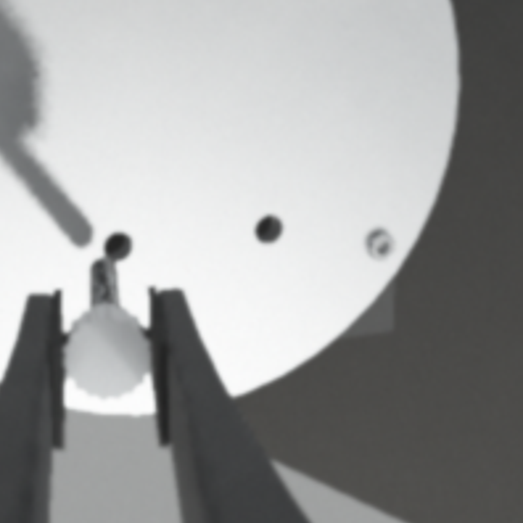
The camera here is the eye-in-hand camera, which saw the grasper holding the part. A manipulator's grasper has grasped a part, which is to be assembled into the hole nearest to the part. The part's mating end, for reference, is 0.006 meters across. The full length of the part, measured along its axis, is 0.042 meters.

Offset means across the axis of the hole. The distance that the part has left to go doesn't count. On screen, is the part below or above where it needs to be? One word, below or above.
below

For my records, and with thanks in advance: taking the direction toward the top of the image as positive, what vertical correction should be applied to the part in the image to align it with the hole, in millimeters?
+2.2 mm

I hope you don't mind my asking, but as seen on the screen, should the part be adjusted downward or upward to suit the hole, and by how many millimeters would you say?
Upward, 2.2 mm

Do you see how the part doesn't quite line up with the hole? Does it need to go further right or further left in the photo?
It needs to go further right.

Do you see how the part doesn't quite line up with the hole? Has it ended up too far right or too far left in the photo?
It's ended up too far left.

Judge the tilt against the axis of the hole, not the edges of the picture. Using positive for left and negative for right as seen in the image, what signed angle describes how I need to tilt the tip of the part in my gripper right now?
14°

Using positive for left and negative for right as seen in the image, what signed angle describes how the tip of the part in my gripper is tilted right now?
-14°

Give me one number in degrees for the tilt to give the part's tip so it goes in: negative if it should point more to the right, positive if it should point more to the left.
+14°
